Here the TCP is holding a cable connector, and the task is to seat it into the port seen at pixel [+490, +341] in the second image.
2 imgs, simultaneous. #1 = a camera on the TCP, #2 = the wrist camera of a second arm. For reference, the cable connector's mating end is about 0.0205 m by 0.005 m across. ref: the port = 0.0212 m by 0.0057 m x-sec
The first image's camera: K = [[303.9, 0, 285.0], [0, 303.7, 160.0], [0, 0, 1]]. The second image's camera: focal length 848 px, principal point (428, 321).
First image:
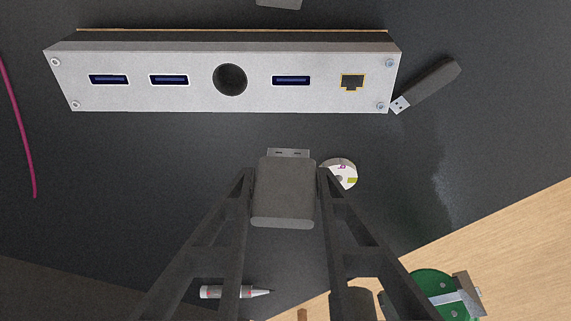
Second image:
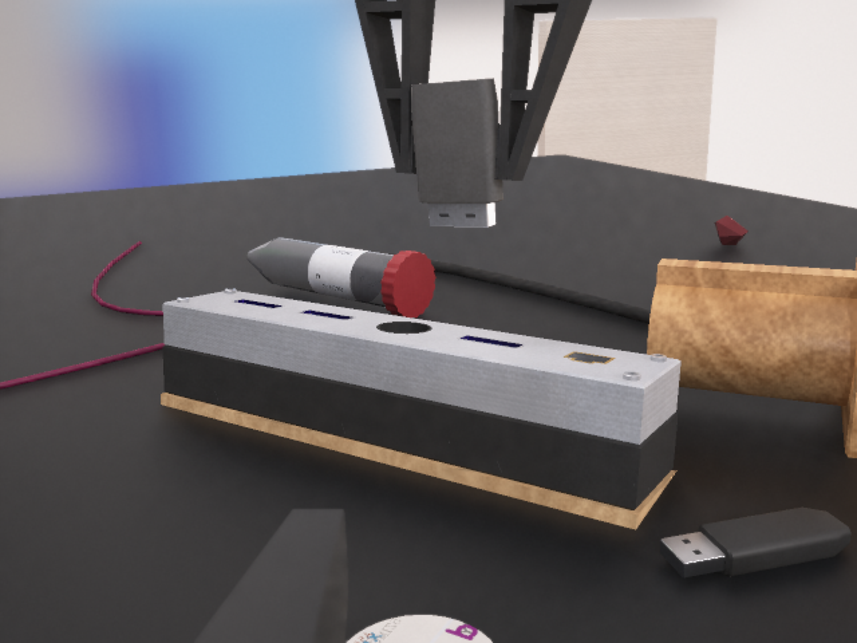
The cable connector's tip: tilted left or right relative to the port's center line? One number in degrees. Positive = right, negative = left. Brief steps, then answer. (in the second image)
Tip at (462, 225)
30 mm back along its center line: (454, 123)
If it were straight, that would be at (465, 122)
The difference has a component of 10.7 px left
At about 3.43 px/mm, that's 10.7 / 3.43 = 3.1 mm
Its back end leans asin(3.1 / 30) = 6° that way, so its tip points right
Answer: 6
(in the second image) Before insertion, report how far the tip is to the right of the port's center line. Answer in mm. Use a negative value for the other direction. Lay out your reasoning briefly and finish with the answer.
Tip at (462, 225), port at (490, 341)
Gap along the axis ≈ 39.6 mm
Pushed straight in, it lands at (457, 353)
Its miss has a component of 32.6 px left
Scale that way ≈ 3.13 px/mm
Offset = 32.6 / 3.13 = 10.4 mm
Answer: -10.4
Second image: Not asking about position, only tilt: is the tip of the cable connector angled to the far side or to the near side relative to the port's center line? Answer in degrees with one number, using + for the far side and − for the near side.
4
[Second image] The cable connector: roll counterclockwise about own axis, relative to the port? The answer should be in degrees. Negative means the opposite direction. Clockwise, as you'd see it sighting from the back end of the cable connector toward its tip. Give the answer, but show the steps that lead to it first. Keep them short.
Across its tip, its midline runs from (433, 224) to (492, 226)
Matched to the port, that would run from (433, 224) to (492, 226)
So it's rolled about 0°
Answer: 0
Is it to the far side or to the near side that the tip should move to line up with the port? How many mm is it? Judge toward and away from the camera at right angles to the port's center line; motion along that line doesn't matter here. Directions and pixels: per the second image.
17.3 mm to the far side
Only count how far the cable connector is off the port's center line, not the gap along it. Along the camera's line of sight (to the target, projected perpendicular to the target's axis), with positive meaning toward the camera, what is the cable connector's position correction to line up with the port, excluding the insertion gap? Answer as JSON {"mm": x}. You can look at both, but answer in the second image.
{"mm": -17.3}
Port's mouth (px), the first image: (291, 80)
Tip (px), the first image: (288, 151)
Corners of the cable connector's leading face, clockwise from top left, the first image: (267, 147), (309, 149), (308, 156), (268, 154)
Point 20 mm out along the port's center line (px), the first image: (291, 96)
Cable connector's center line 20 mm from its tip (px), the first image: (285, 182)
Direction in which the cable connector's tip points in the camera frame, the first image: [0.07, -0.70, 0.71]
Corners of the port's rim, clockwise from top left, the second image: (458, 338), (467, 335), (523, 344), (516, 348)
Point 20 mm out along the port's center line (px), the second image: (493, 281)
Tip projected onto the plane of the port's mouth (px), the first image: (288, 112)
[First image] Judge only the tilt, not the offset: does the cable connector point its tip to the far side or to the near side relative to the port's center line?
Near side
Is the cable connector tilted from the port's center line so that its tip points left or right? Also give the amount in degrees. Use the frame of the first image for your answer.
3° right
